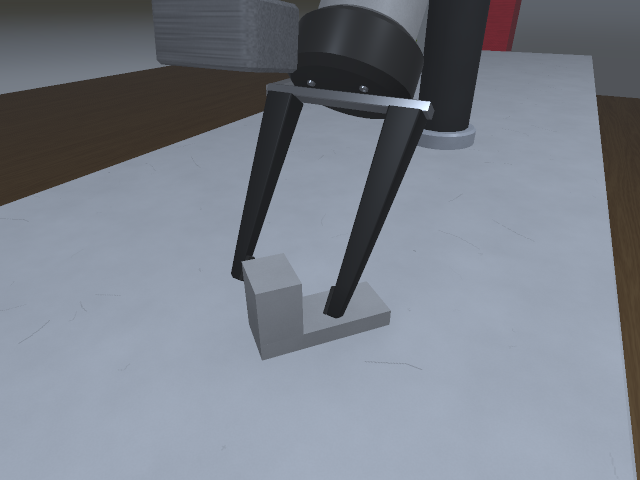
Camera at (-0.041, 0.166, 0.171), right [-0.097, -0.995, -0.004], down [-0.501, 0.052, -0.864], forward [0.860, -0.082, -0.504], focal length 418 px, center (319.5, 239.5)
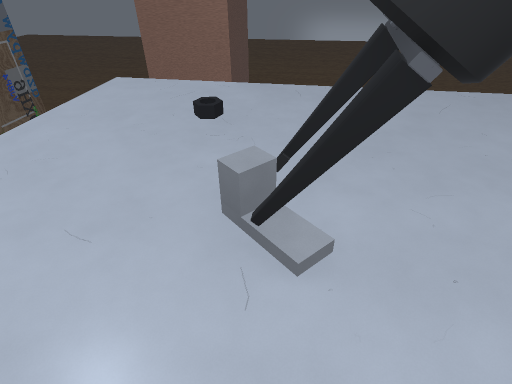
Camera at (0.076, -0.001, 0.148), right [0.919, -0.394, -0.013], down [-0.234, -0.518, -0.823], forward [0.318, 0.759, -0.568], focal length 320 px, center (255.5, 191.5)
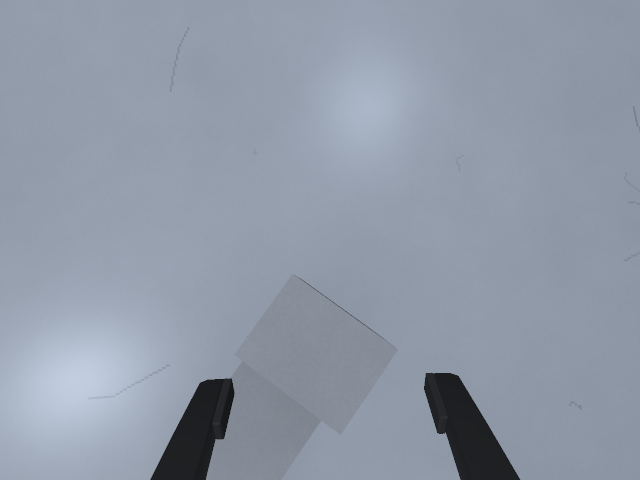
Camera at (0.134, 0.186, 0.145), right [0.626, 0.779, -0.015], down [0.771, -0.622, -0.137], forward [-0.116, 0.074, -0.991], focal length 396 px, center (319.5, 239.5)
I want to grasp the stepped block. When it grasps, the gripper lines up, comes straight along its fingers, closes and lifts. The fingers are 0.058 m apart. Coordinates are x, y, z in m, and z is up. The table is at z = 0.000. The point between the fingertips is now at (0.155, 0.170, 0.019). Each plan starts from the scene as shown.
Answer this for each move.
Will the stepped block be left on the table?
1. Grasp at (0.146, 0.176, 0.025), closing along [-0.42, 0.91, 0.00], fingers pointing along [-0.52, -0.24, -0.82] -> No
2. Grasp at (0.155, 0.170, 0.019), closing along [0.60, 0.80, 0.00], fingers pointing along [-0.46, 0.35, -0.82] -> Yes
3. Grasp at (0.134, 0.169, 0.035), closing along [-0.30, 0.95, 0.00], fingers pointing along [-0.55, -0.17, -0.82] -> No
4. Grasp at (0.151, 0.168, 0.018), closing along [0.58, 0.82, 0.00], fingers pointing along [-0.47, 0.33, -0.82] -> Yes
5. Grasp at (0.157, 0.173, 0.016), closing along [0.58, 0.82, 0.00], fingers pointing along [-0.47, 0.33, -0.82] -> Yes
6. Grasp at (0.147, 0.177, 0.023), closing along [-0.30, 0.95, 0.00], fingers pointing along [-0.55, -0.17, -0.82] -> No
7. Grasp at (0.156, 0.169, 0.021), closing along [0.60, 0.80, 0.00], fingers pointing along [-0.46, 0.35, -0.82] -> Yes
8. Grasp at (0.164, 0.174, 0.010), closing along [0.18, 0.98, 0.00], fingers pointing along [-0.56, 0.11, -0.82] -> Yes
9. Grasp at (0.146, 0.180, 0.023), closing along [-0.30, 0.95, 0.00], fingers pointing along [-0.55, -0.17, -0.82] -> No
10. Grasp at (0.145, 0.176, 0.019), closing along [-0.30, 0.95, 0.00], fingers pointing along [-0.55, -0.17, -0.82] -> No
